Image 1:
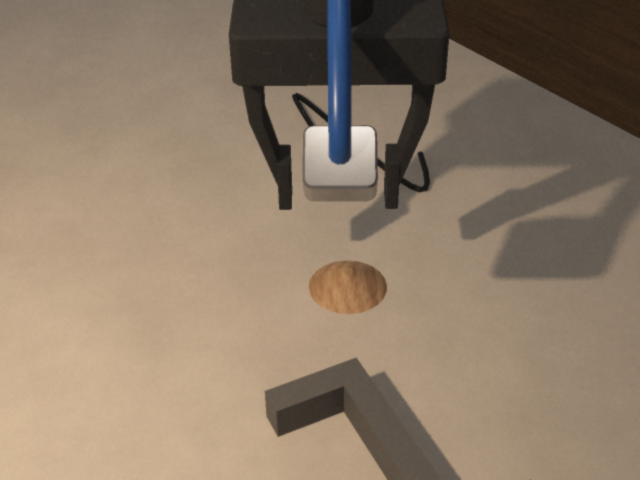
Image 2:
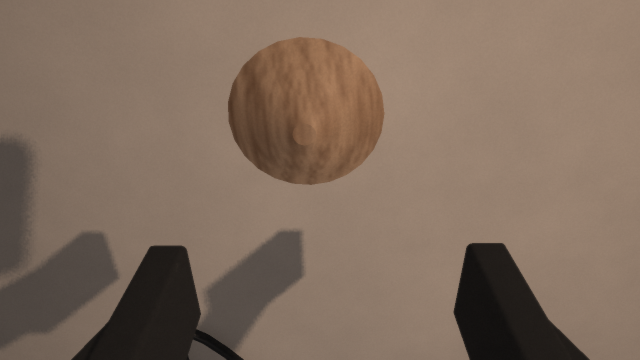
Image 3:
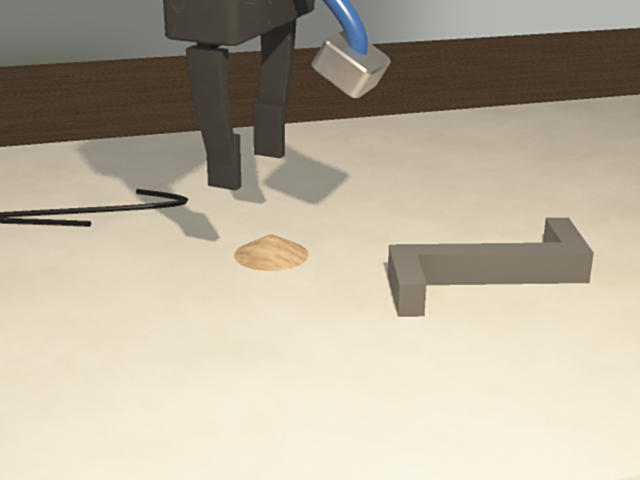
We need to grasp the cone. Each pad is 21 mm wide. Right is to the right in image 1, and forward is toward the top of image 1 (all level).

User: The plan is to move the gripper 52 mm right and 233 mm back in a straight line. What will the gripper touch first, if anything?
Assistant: Nothing
